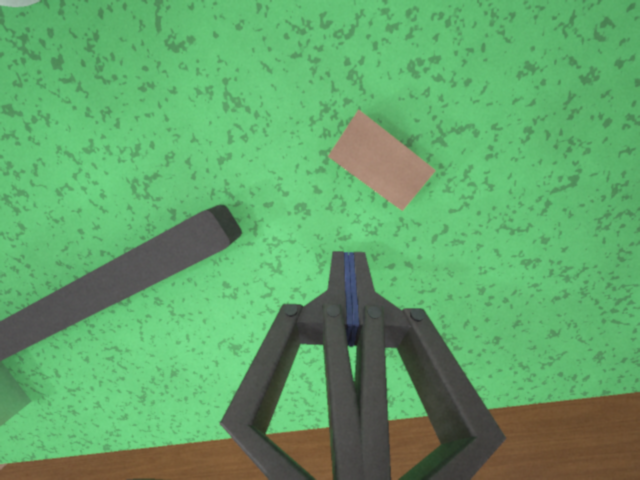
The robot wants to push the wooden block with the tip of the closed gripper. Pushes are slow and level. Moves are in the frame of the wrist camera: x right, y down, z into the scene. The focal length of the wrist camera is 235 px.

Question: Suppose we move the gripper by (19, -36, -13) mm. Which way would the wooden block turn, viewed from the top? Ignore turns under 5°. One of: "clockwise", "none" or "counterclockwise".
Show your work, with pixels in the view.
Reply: The push goes from (347, 265) to (393, 185).
In the view, it goes mostly up.
The center of mass is at (378, 163).
The push's line passes right of the center of mass.
Pushing up, right of the center of mass, turns it counterclockwise.
Answer: counterclockwise
